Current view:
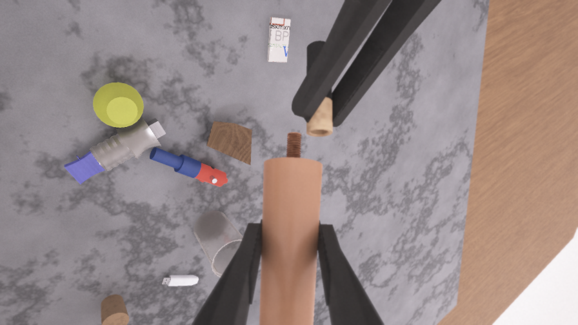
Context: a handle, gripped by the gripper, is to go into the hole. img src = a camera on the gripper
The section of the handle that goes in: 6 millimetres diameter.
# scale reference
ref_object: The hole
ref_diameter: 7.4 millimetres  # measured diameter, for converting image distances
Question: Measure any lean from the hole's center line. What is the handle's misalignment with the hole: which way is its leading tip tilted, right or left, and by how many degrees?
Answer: Right, 2 degrees

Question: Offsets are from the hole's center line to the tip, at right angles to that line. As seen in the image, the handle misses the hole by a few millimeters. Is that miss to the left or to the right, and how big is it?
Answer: To the left, 10 mm

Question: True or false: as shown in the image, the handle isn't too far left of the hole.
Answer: False

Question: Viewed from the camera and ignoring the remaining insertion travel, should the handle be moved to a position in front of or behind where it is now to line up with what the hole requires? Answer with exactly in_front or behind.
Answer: behind

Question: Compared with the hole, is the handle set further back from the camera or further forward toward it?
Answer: Further forward
